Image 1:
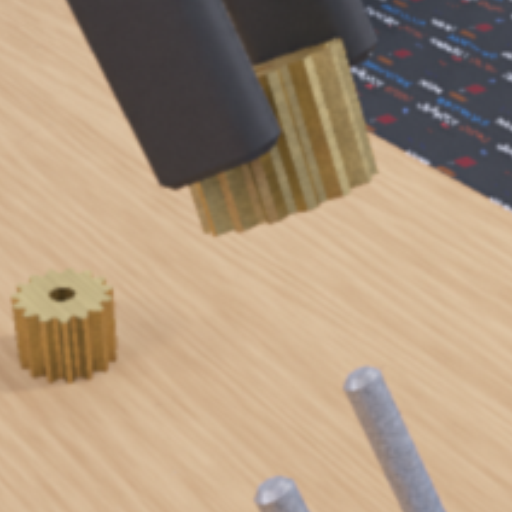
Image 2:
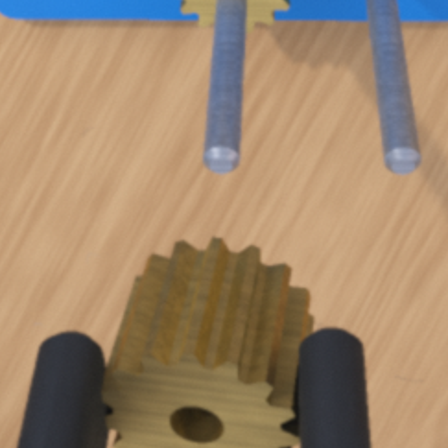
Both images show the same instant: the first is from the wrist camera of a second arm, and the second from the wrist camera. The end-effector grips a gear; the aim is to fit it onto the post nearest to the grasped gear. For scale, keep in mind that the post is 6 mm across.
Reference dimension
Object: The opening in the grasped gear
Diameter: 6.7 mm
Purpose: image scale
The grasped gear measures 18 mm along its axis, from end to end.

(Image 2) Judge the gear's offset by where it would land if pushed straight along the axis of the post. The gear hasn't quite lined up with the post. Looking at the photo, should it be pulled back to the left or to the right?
It should be pulled back to the left.

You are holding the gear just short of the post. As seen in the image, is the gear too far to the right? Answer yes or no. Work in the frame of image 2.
Yes

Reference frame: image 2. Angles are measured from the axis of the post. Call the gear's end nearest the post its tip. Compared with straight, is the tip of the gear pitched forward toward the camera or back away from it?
The tip is pitched back away from the camera.

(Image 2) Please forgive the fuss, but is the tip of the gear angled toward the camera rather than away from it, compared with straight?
No

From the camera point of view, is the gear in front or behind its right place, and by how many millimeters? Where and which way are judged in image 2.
In front, 3.2 mm

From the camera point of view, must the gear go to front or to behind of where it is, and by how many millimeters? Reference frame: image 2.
To behind, 3.2 mm

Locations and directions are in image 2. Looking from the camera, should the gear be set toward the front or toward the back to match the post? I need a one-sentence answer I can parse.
It should be set toward the back.

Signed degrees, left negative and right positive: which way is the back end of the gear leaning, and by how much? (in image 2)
-8°

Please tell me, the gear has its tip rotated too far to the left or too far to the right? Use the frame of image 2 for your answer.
Too far to the right.
